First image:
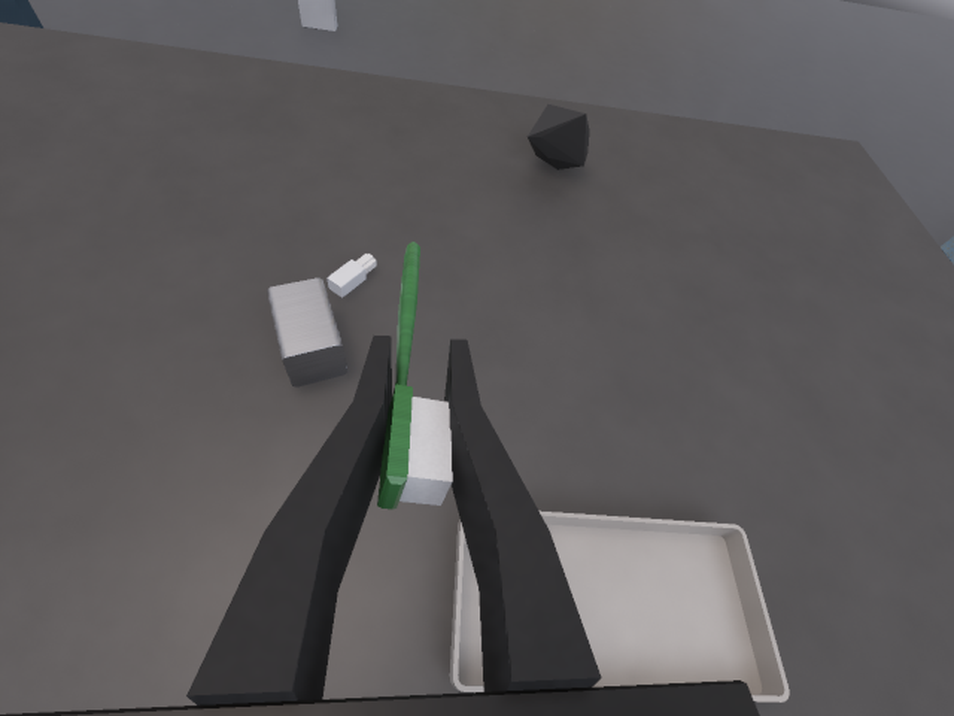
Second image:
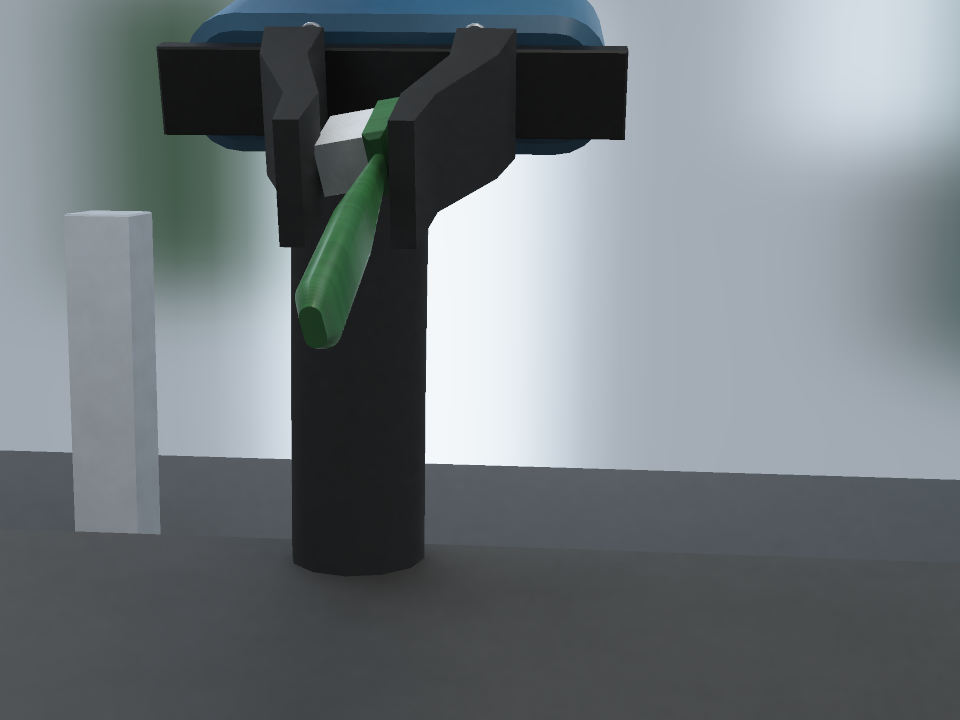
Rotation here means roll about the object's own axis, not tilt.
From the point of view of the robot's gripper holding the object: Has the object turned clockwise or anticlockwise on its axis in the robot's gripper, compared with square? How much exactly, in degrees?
clockwise, 11 degrees

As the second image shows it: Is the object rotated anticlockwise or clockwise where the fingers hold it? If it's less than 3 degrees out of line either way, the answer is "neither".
anticlockwise

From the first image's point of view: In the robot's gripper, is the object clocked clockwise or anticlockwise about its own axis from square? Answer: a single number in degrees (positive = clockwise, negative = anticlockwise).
11

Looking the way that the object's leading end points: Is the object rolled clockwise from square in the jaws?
yes
